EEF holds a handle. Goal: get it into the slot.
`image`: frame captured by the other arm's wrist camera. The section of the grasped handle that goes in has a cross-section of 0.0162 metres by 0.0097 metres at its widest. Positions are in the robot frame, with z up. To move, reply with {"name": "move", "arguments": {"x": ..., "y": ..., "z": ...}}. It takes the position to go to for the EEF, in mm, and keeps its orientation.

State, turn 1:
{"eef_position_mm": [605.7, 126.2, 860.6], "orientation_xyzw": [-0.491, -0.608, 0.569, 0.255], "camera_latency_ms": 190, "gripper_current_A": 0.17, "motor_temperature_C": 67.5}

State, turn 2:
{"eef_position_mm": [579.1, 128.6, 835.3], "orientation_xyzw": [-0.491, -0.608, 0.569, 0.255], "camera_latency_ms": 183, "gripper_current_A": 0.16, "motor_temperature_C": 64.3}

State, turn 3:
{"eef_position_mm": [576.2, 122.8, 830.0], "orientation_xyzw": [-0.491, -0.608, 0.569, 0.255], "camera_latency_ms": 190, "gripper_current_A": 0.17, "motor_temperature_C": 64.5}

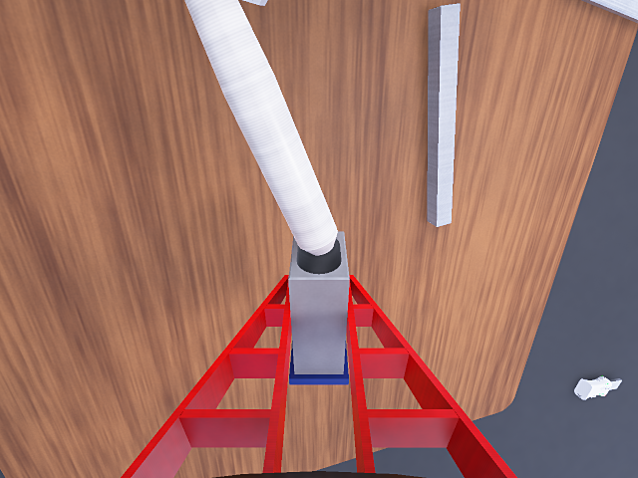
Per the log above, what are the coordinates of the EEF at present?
[576.2, 122.8, 830.0]
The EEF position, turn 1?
[605.7, 126.2, 860.6]
